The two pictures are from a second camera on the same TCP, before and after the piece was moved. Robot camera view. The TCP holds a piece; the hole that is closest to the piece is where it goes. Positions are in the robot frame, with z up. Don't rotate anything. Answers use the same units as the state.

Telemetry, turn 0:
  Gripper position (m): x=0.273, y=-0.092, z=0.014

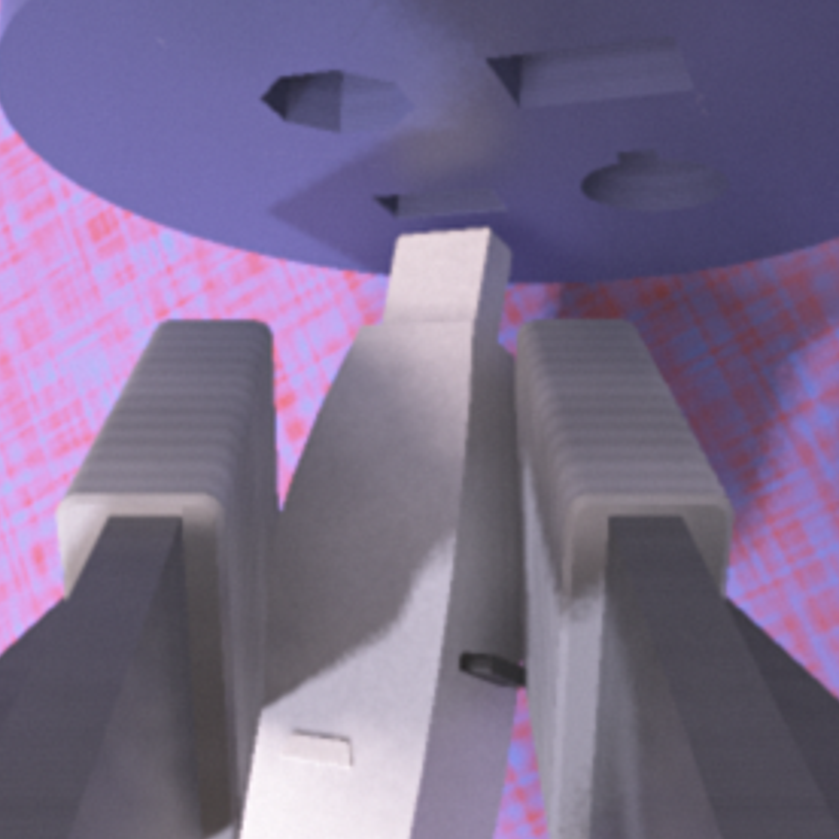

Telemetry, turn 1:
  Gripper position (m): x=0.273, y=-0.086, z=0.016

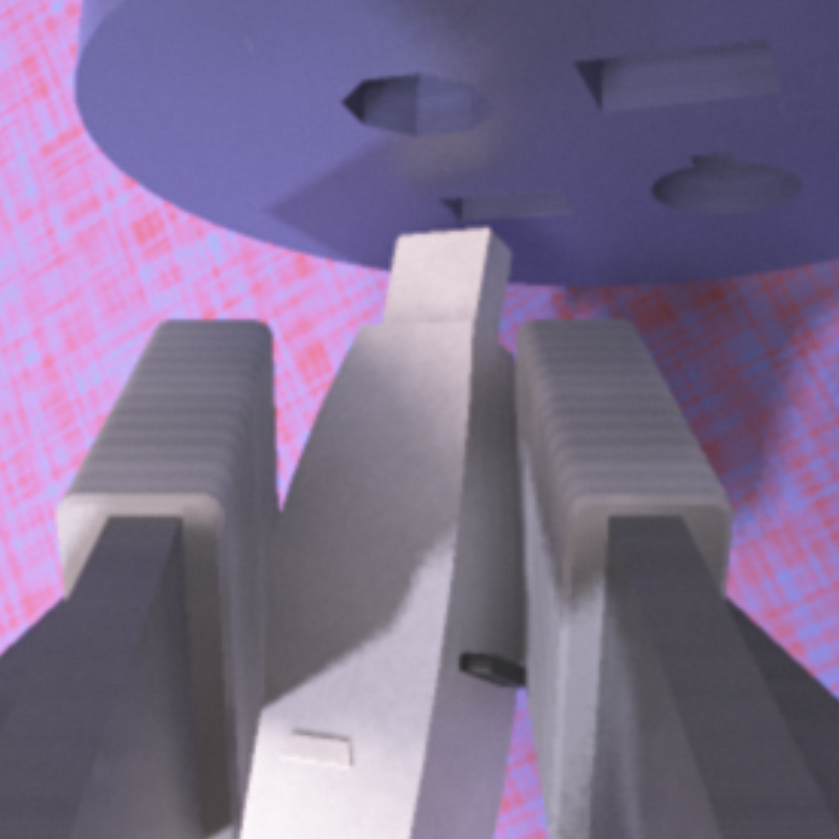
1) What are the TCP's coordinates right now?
x=0.273, y=-0.086, z=0.016
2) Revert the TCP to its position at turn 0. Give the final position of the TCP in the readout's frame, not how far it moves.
x=0.273, y=-0.092, z=0.014
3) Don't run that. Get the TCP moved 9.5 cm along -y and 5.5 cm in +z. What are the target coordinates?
x=0.273, y=-0.181, z=0.071
